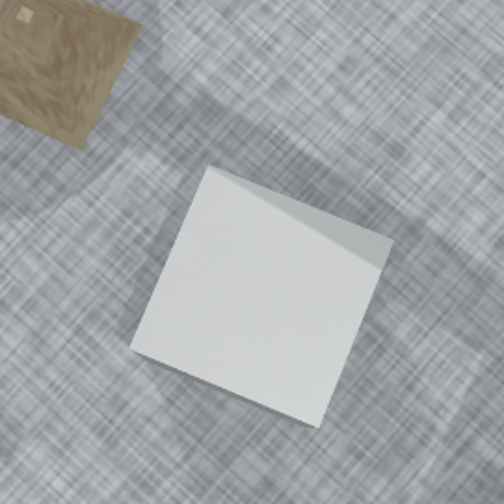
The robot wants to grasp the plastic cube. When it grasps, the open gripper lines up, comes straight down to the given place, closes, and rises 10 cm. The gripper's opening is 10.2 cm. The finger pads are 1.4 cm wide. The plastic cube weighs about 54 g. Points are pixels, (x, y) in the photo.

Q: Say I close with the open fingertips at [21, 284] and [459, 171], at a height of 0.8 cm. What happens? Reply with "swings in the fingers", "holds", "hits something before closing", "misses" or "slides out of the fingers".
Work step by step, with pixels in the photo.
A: Way in: clear.
The fingers overlap it by 3.1 cm from their tips.
They meet a corner or a slope.
That's too steep for friction to hold.
Answer: slides out of the fingers
